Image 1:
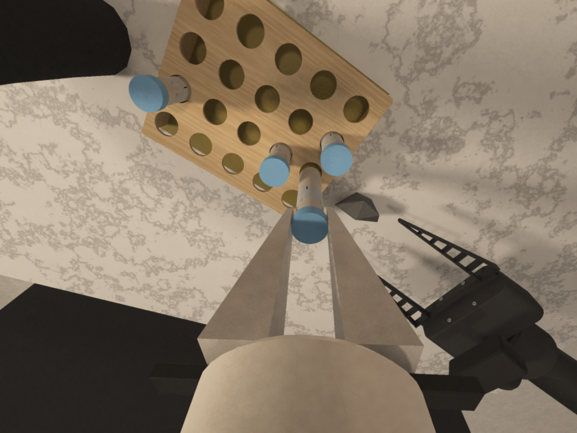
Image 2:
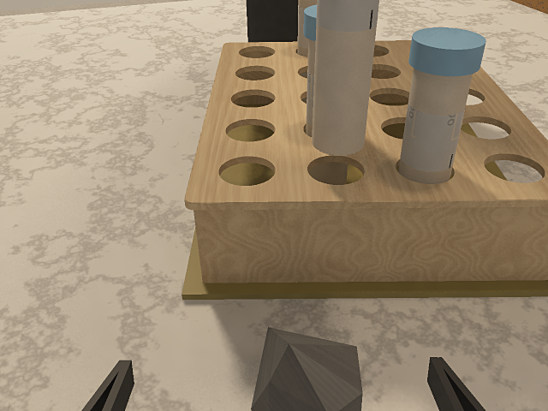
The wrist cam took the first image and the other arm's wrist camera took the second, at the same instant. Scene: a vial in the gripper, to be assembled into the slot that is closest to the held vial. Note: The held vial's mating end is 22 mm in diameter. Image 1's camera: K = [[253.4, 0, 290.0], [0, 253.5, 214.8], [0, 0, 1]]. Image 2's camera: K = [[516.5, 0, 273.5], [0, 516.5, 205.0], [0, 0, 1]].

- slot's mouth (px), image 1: (310, 173)
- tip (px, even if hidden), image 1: (310, 176)
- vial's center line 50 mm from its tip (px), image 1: (309, 197)
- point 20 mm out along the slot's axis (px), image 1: (310, 180)
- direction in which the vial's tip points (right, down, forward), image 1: [0.07, -0.50, 0.86]
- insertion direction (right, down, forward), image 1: [0.07, -0.50, 0.86]
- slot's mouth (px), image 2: (335, 169)
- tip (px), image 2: (337, 144)
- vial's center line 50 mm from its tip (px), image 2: (346, 23)
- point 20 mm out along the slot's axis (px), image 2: (338, 127)
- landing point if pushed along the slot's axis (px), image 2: (336, 168)
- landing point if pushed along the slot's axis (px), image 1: (310, 172)
